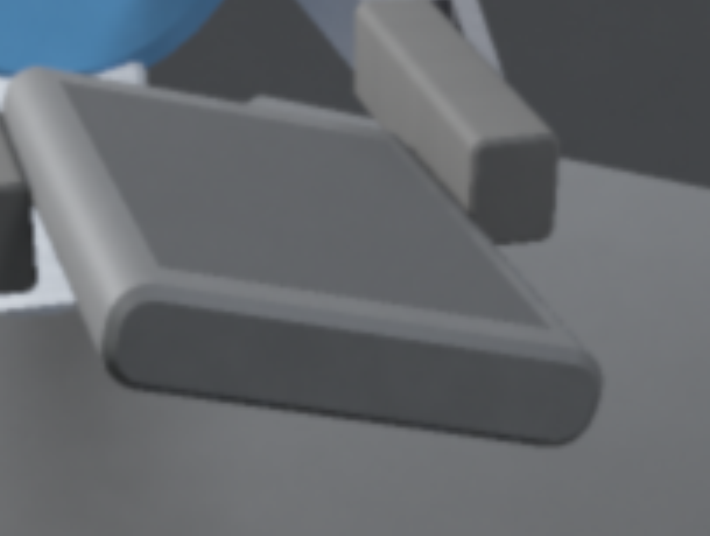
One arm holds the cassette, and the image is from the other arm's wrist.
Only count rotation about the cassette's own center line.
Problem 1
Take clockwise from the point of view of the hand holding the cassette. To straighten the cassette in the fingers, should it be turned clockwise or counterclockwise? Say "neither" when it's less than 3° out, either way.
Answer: clockwise
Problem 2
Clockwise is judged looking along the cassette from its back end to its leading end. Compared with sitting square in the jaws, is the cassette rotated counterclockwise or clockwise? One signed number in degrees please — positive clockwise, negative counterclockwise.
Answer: -14
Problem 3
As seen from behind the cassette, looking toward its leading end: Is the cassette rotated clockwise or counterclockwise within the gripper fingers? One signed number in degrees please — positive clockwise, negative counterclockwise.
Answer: -14
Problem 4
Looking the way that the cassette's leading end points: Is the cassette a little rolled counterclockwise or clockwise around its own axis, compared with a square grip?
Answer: counterclockwise
